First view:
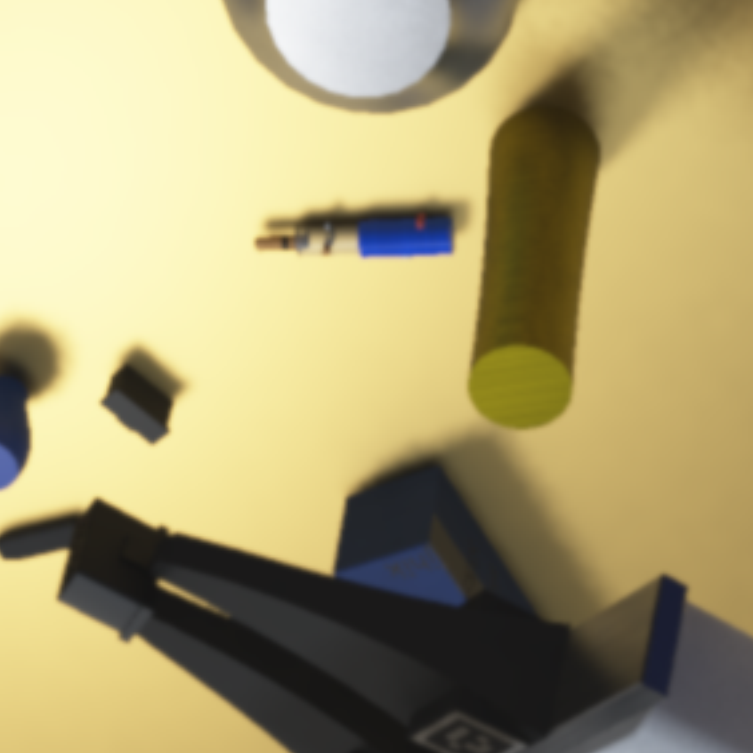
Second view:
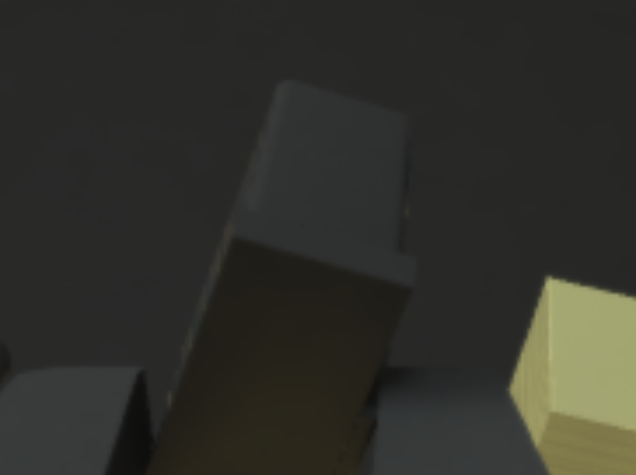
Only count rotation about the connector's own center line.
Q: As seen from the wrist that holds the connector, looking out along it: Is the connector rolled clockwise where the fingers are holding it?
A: yes
